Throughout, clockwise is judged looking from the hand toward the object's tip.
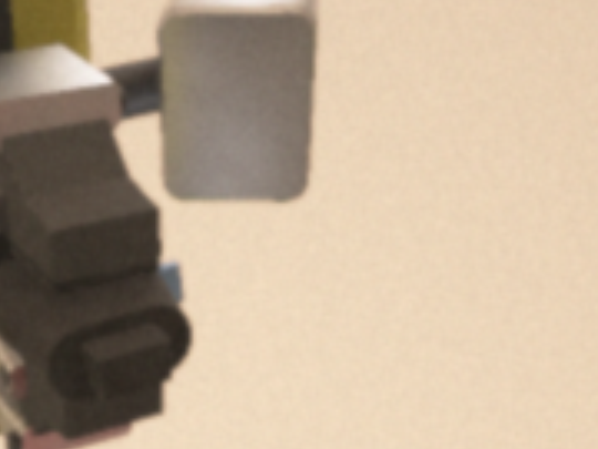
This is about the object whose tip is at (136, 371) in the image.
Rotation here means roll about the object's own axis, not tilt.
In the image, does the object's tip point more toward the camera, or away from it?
toward
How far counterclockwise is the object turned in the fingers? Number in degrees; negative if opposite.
-5.5
